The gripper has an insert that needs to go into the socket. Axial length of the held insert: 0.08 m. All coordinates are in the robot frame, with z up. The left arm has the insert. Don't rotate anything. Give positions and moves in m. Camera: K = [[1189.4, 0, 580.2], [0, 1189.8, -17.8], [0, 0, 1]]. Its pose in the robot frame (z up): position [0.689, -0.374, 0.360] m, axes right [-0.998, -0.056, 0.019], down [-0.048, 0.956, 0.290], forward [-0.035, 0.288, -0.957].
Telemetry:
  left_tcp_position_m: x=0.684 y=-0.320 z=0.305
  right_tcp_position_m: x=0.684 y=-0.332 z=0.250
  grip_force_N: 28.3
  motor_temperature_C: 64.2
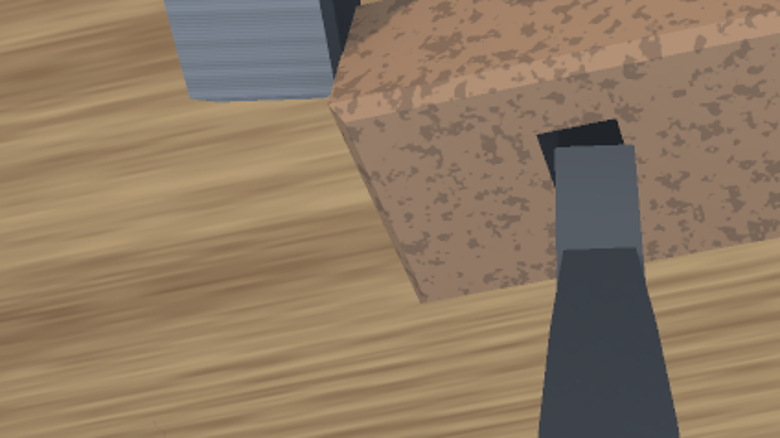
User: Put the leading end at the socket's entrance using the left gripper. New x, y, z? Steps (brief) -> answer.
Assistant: Now at x=0.684 y=-0.320 z=0.305
Move by x=0.000 y=0.003 z=-0.008
x: 0.684 + 0.000 = 0.684
y: -0.320 + 0.003 = -0.317
z: 0.305 - 0.008 = 0.297
So: x=0.684 y=-0.317 z=0.297

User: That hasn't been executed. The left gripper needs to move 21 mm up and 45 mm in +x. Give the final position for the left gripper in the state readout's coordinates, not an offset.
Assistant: x=0.729 y=-0.320 z=0.326
